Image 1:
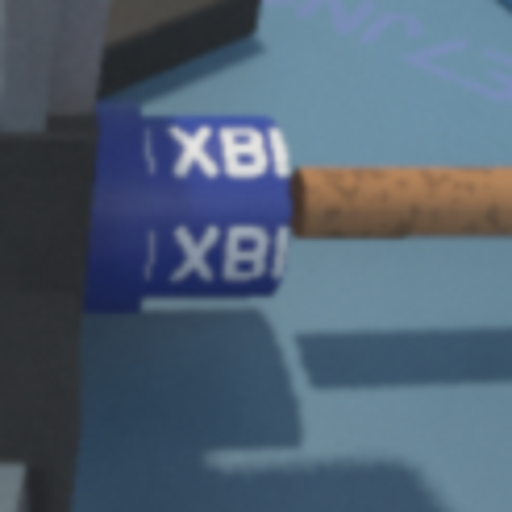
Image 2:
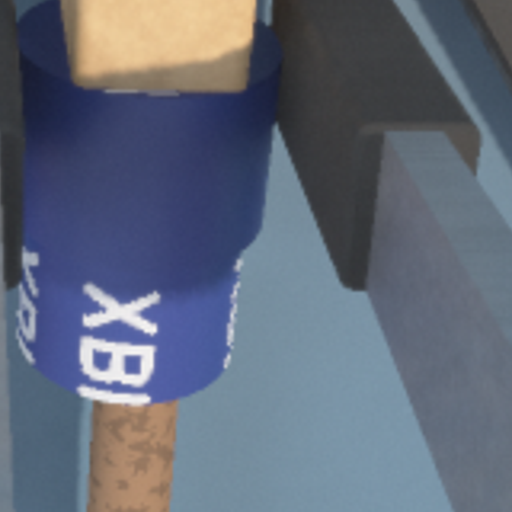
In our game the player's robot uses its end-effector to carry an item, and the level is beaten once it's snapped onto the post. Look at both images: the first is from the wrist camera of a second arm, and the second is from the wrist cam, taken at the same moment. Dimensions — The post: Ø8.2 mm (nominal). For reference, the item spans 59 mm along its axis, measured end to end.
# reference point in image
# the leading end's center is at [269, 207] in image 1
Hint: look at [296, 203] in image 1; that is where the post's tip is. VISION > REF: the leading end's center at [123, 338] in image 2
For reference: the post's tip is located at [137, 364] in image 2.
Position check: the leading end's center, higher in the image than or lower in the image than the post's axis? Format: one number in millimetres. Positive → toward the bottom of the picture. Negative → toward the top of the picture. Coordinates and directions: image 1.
+0.4
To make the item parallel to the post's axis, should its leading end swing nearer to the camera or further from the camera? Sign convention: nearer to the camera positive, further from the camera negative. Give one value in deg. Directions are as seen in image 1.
-1
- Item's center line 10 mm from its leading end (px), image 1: [179, 207]
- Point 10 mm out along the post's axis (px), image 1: [208, 204]
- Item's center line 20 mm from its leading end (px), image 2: [138, 151]
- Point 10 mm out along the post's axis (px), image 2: [143, 275]
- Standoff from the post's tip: 3.5 mm
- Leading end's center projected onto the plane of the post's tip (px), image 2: [121, 369]
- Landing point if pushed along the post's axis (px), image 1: [300, 207]
